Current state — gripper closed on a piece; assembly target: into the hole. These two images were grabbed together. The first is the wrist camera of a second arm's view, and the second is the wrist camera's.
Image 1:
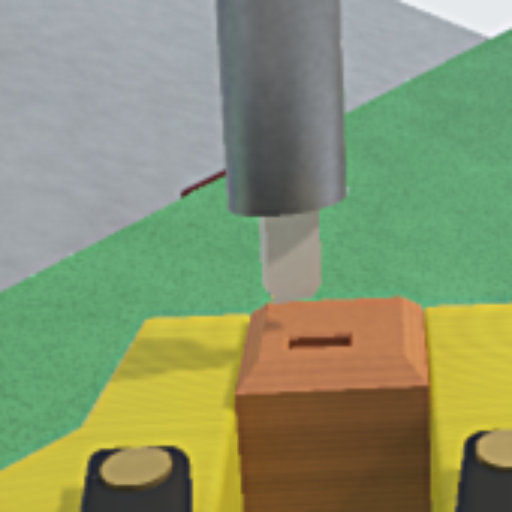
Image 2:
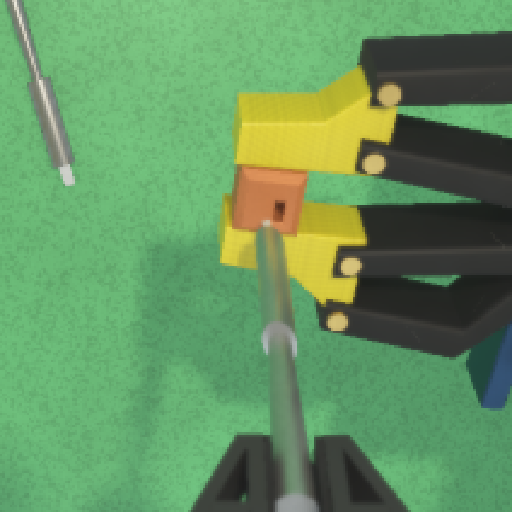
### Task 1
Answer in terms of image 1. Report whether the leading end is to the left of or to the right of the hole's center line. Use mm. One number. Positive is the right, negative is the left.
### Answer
-2

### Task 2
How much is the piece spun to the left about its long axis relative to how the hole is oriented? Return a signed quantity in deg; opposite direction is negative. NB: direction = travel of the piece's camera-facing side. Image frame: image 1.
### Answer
-23

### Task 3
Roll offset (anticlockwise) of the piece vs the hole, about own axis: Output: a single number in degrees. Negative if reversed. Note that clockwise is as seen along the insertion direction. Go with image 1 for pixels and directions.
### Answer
+23

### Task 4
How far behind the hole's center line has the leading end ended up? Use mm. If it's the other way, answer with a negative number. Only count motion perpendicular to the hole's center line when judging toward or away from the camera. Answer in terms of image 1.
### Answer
+2

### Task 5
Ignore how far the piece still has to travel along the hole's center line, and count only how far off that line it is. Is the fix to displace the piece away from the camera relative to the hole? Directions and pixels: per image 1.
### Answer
No

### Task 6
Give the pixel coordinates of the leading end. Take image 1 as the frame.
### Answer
(292,298)

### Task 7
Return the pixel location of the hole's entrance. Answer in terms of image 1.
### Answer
(318,340)

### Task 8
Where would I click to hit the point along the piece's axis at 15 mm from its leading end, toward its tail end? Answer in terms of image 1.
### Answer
(284,119)

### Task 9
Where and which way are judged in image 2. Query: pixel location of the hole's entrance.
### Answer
(278,212)

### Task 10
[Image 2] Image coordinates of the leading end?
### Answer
(268,226)

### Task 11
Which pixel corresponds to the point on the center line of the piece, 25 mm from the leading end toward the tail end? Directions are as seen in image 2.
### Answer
(274,289)

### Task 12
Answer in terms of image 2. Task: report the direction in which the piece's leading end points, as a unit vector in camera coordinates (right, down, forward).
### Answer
[0.02, -0.56, 0.83]

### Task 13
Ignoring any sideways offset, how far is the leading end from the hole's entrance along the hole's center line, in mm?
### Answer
3 mm

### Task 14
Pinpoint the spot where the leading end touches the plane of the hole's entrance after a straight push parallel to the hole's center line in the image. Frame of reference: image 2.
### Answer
(267,219)

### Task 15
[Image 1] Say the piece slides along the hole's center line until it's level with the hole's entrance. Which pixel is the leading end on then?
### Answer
(294,329)
